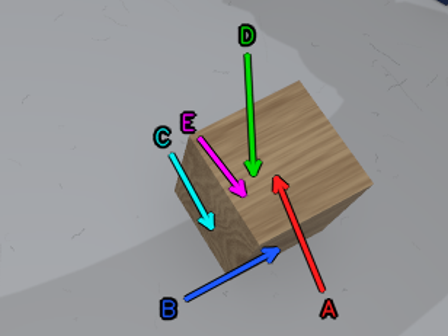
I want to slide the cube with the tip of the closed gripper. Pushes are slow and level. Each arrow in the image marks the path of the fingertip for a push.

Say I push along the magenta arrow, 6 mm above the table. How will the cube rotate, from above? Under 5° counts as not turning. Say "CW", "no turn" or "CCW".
no turn

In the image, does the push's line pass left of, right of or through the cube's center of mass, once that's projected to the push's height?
Through it

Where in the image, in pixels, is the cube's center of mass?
(261, 187)
